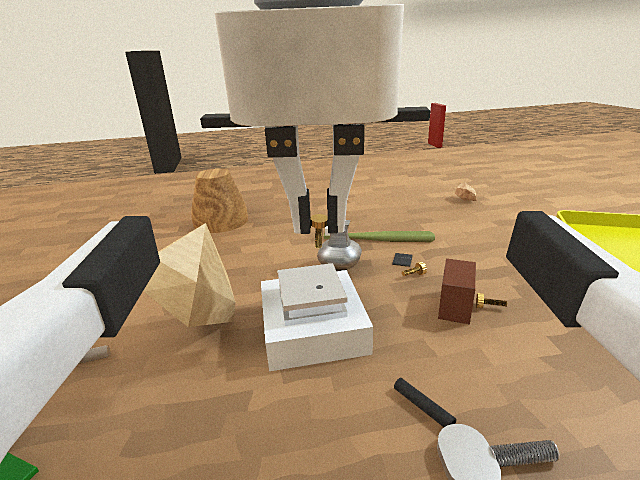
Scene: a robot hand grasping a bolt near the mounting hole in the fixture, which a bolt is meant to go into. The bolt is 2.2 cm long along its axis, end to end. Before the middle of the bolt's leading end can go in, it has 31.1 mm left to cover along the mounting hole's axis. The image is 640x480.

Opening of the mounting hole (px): (319, 287)
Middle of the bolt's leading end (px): (318, 246)
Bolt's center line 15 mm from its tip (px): (318, 227)
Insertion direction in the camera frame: [0.04, 0.89, 0.45]
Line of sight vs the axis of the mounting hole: 57°
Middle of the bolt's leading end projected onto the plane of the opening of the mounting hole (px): (320, 284)
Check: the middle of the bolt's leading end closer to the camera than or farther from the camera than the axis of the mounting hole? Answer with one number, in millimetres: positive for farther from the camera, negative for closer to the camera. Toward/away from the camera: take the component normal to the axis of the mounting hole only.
3
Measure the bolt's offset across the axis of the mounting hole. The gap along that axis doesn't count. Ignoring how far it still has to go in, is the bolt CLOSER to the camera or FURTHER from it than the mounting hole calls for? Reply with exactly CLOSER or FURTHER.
FURTHER
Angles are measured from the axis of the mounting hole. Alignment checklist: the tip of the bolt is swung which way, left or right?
left
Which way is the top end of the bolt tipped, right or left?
It's tipped right.
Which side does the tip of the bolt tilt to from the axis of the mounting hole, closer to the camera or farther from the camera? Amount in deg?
5° farther
